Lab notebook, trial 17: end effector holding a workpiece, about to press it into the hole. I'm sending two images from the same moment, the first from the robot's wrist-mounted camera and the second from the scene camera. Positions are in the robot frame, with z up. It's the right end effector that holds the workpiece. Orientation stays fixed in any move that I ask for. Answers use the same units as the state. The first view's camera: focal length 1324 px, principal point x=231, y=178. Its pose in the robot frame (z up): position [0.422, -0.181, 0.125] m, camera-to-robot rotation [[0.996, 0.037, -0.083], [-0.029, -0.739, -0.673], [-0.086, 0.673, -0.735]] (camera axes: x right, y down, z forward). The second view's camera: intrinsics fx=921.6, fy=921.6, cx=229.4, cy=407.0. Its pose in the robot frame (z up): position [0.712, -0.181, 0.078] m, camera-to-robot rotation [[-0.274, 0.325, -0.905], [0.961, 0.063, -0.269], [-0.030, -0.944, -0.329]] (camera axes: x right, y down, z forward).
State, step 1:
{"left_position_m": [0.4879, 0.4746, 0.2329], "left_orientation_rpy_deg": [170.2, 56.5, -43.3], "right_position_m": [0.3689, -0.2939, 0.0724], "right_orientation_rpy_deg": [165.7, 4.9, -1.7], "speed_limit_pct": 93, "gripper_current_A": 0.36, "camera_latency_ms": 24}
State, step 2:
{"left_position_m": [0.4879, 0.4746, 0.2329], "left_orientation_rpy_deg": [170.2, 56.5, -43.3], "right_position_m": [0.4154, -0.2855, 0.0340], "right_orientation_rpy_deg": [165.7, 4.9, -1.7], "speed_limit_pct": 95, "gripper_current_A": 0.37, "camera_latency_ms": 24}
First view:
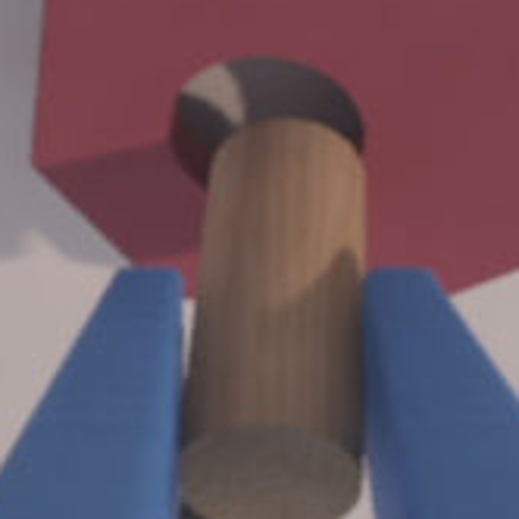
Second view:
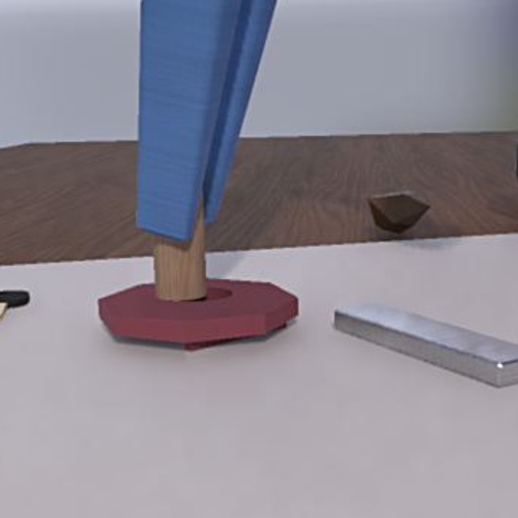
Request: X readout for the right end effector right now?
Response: 0.4154 m

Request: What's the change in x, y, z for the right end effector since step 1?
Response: [0.0465, 0.0084, -0.0384]
